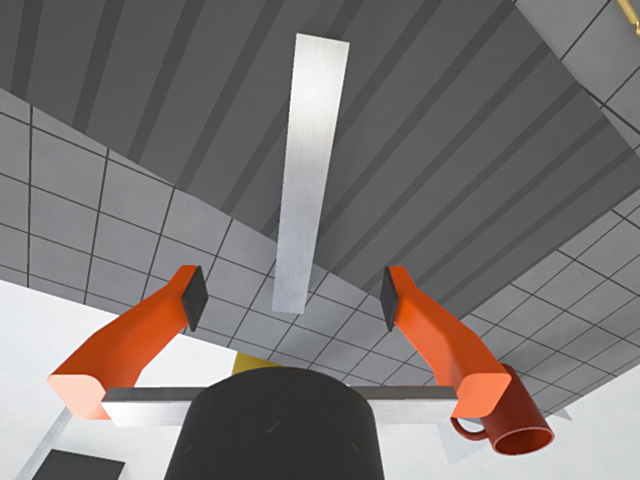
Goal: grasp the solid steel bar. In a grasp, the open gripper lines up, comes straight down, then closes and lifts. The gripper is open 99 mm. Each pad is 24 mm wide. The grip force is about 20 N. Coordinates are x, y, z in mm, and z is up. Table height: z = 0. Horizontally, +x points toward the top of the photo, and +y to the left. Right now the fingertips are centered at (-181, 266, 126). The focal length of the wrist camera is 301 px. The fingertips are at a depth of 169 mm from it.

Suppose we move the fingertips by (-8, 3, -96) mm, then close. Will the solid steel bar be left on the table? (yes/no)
yes

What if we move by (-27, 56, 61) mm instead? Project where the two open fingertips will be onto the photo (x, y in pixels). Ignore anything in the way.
(45, 423) and (274, 422)

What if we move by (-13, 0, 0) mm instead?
(210, 299) and (379, 299)

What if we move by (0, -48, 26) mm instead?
(287, 315) and (487, 316)

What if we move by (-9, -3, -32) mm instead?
(226, 260) and (375, 261)

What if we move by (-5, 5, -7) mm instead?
(201, 280) and (369, 281)

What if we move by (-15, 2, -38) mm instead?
(223, 262) and (366, 263)

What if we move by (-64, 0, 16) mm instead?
(218, 376) and (375, 375)

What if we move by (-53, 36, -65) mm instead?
(198, 279) and (317, 280)
